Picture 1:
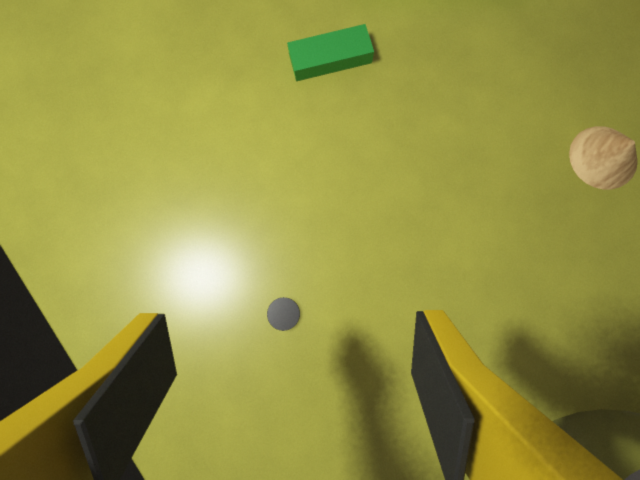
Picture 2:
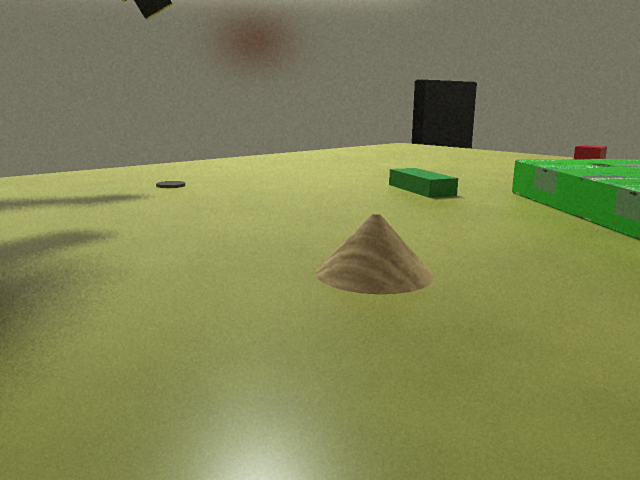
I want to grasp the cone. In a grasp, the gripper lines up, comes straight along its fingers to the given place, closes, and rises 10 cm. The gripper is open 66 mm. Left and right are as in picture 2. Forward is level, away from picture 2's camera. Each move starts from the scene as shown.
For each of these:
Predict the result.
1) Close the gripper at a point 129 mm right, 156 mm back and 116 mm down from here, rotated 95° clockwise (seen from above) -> A finger hits the table on the way in.
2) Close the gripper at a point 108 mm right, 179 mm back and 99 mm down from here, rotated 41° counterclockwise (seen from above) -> The fingers miss it, and close on air.
